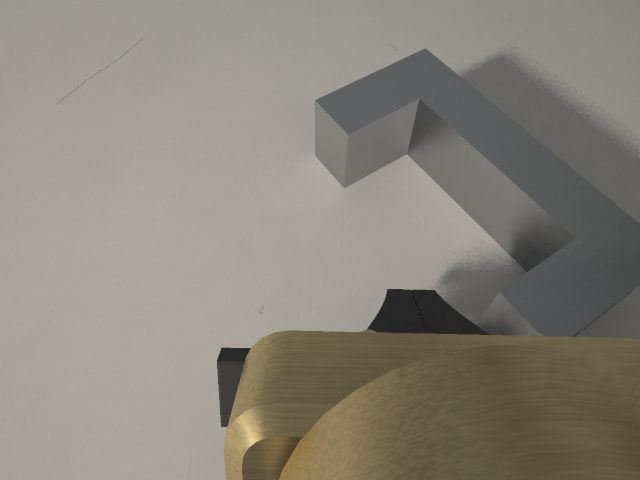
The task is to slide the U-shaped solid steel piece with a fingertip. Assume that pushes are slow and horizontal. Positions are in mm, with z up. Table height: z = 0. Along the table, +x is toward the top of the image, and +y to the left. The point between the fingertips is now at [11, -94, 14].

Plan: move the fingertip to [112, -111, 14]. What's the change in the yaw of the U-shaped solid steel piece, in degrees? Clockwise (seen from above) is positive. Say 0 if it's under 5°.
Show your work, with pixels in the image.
The push goes from [410, 295] to [427, 71].
In the image, it goes mostly up.
The center of mass is at [479, 188].
The push's line passes left of the center of mass.
Pushing up, left of the center of mass, turns it clockwise.
Answer: 27

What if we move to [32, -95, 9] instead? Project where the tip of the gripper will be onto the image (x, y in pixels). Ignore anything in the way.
[404, 244]

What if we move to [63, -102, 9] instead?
[415, 173]
